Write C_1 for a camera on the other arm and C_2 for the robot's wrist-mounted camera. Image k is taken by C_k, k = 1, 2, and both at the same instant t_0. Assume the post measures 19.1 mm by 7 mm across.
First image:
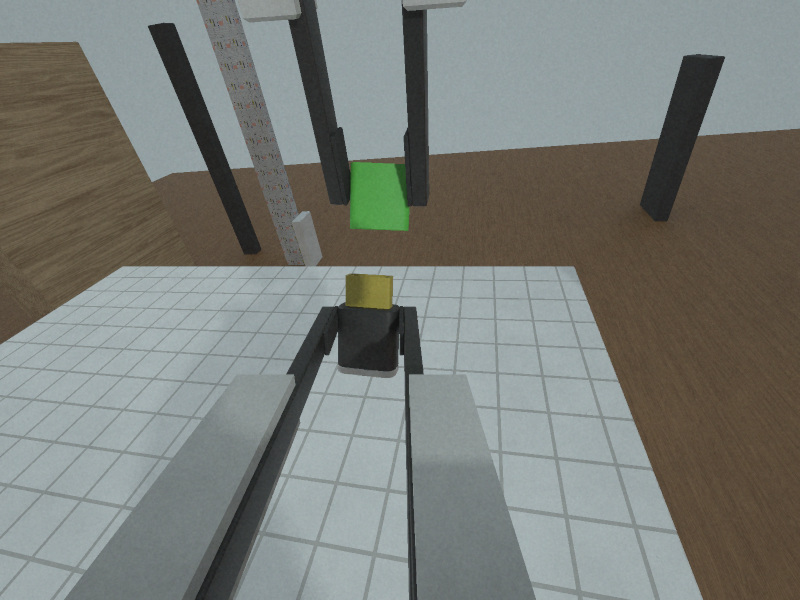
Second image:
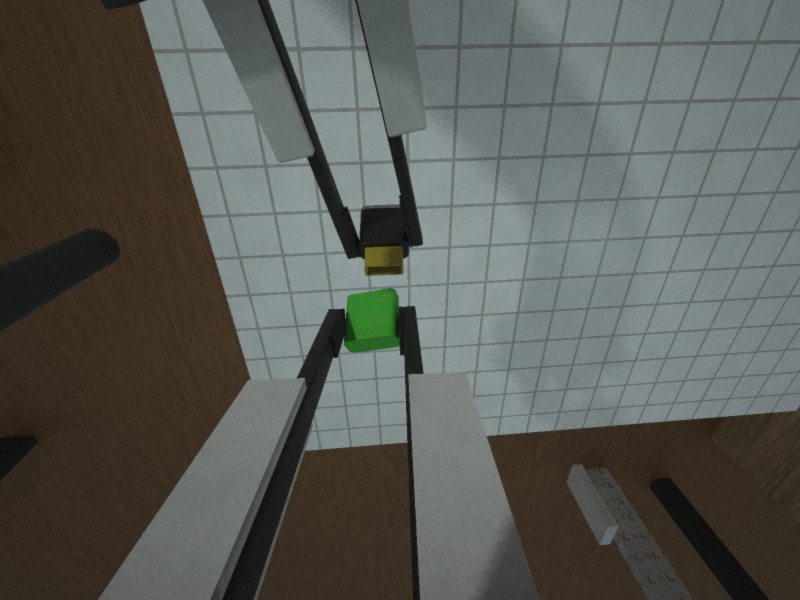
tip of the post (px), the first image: x=369, y=275
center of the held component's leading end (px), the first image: x=379, y=229
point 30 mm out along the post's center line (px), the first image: x=370, y=200
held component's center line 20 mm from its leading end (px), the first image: x=380, y=176
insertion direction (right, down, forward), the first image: [-0.03, 0.98, 0.20]
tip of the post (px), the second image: x=384, y=270
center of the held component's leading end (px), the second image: x=373, y=297
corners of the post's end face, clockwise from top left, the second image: x=364, y=266, x=403, y=265, x=403, y=274, x=365, y=275
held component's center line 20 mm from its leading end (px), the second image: x=372, y=336
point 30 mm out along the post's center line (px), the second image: x=384, y=322
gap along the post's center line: 19 mm
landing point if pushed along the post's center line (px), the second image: x=374, y=266
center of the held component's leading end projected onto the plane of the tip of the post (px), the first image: x=378, y=277
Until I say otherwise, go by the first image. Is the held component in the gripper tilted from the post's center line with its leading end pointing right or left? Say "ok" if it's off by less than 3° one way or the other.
ok
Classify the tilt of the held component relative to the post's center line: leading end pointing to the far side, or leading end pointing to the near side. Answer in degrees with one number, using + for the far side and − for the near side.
0
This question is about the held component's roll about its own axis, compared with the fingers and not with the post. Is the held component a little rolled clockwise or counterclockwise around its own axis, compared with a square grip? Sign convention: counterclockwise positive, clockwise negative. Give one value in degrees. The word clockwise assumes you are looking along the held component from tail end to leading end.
12
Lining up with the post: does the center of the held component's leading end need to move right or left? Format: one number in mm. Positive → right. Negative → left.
-4
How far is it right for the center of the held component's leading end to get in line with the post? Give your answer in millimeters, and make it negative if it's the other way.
-4
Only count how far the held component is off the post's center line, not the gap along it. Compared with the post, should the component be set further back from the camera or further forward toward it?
Further back
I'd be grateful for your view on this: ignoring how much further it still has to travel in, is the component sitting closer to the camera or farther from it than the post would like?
closer
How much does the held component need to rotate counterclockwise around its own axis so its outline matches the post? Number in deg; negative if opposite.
-12
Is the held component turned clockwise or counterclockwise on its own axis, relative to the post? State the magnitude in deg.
counterclockwise, 12°
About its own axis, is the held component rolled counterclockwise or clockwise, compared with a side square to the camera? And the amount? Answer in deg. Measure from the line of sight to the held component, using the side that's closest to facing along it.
clockwise, 2°
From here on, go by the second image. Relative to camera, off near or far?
Near
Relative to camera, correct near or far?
Far
